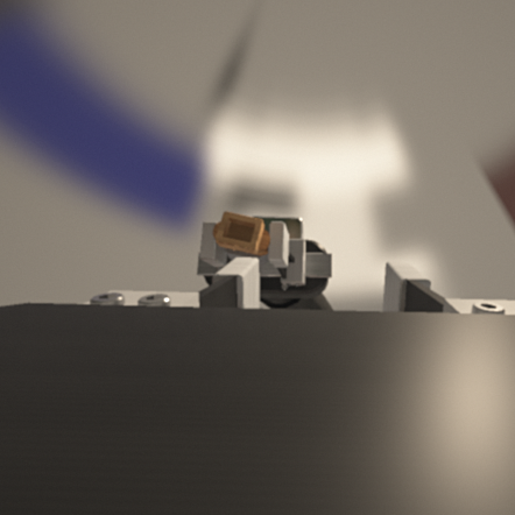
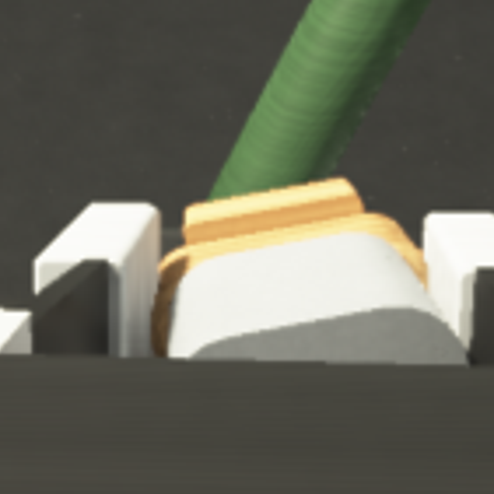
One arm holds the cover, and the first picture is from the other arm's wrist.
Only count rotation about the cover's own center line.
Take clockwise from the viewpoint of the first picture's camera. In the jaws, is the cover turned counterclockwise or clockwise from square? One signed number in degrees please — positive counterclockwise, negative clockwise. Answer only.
-10.7
